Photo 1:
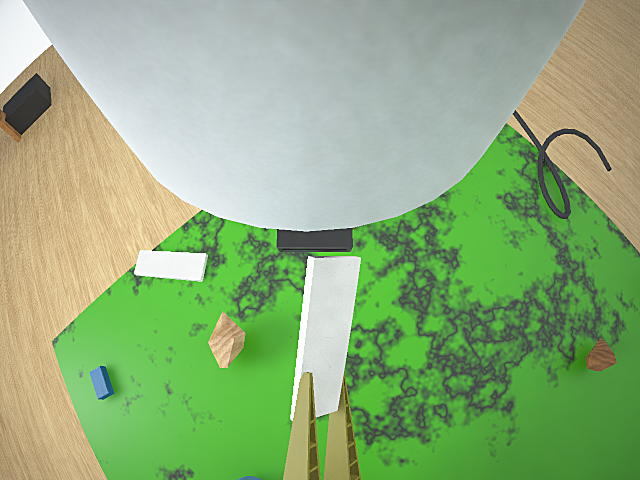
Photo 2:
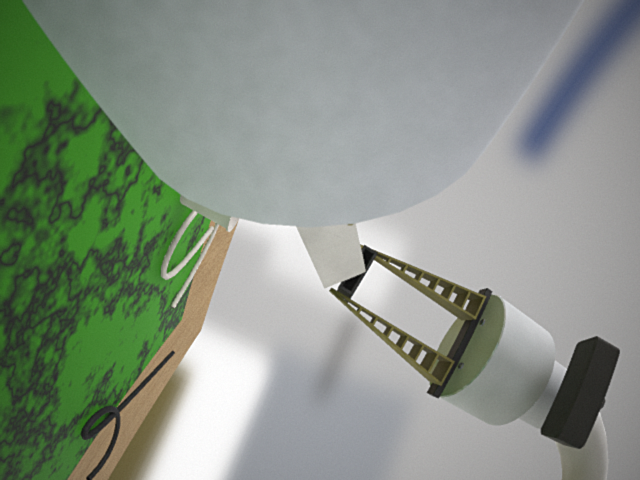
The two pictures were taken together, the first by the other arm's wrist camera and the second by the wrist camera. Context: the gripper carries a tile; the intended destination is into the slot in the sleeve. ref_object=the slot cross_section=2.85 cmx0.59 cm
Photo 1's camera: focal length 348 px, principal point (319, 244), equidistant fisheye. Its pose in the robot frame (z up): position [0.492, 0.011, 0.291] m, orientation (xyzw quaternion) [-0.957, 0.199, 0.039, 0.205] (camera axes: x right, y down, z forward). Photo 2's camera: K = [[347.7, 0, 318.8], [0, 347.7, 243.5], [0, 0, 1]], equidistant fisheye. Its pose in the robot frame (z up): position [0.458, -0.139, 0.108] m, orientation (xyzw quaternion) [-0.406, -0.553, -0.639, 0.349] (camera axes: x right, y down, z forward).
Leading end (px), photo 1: (335, 256)
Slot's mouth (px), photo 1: (314, 250)
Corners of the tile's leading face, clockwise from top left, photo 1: (308, 255), (354, 255), (361, 257), (314, 257)
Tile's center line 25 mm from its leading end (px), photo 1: (329, 308)
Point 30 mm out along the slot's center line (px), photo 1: (314, 318)
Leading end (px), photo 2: (343, 277)
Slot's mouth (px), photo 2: (358, 269)
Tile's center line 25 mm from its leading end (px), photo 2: (337, 256)
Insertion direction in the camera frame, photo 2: [0.01, 0.30, 0.95]
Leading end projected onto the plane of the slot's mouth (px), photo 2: (343, 277)
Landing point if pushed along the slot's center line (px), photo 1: (335, 252)
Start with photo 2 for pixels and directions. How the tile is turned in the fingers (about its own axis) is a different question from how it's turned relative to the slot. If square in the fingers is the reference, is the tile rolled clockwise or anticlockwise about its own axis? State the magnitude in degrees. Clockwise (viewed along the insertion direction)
19 deg anticlockwise
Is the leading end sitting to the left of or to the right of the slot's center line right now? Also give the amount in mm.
9 mm left
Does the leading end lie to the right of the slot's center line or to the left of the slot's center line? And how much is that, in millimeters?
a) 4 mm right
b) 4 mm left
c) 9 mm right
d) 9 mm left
d
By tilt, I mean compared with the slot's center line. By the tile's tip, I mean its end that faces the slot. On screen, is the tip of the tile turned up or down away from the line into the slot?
down
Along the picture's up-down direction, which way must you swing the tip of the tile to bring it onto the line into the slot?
Upward
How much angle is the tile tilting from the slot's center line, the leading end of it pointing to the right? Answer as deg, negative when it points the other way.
12
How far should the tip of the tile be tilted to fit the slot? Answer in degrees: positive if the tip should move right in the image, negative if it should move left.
-12°
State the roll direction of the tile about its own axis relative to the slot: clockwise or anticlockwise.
Clockwise
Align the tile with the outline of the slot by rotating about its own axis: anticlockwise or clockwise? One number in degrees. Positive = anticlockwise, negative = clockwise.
37
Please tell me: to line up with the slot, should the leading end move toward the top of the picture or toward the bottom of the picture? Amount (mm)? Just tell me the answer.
5 mm up
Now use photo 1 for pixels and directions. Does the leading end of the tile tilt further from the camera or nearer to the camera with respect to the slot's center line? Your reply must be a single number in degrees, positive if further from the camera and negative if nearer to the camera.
-18
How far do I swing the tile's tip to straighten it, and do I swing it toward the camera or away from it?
18°, away from the camera
